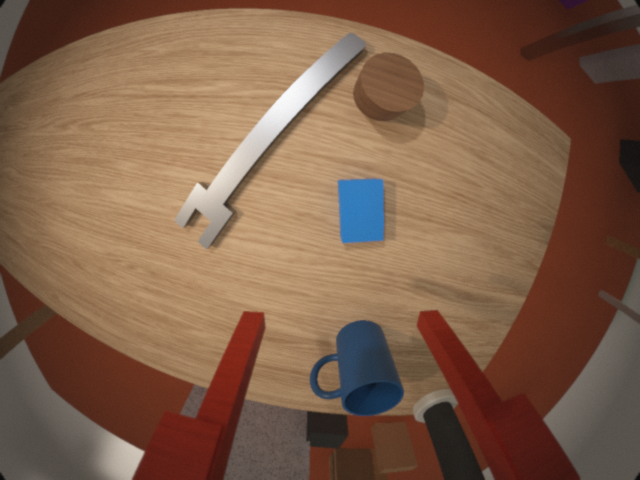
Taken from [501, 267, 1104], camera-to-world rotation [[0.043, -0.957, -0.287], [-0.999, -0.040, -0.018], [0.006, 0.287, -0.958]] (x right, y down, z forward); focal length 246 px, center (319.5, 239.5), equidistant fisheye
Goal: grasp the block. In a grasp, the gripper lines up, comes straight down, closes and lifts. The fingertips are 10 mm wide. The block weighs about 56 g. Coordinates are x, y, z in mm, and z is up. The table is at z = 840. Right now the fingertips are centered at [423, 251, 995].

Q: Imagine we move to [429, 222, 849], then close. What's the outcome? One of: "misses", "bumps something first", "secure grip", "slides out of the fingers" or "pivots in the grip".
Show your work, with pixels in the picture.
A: Open fingertips: [318, 236] and [394, 238]
Their height above the table: 9 mm
Way in: clear.
The fingers overlap it by 14 mm from their tips.
Width at the pads: 43 mm
Once gripped, the pads press on it head-on.
Weight: about 56 g
Center of mass: [360, 209], 31 mm horizontally from the middle of where it's gripped
The pads can hold that.
Answer: secure grip
